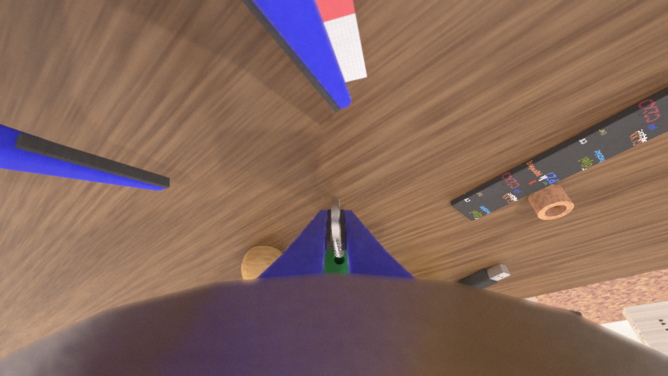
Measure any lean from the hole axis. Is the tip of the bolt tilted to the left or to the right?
The tip is tilted to the right.
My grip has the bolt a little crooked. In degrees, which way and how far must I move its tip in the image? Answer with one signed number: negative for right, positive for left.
3°
